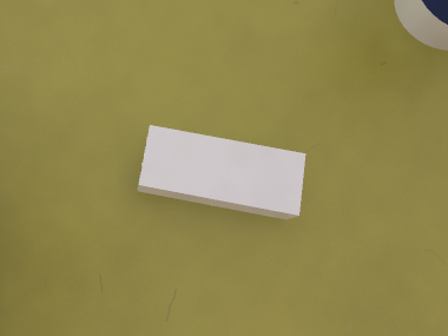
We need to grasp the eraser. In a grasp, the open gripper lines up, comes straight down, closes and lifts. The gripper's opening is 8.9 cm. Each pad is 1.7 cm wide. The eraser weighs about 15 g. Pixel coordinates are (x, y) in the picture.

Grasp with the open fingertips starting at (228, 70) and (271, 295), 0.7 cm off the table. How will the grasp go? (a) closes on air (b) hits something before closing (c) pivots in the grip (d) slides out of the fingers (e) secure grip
e
